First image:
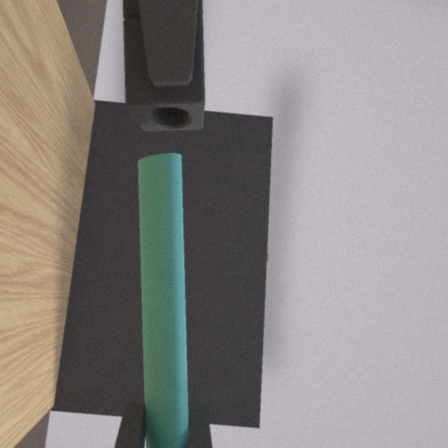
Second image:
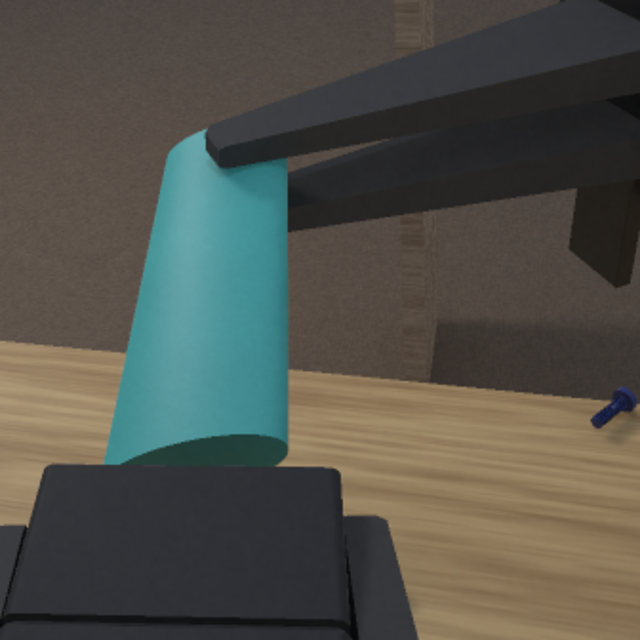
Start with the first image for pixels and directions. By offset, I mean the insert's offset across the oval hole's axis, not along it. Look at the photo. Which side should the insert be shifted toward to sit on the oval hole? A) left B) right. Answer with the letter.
B
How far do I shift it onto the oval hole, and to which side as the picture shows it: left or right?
4 mm to the right
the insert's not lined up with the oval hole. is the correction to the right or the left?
to the right
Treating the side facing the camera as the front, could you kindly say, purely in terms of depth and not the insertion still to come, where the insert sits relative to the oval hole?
Behind it
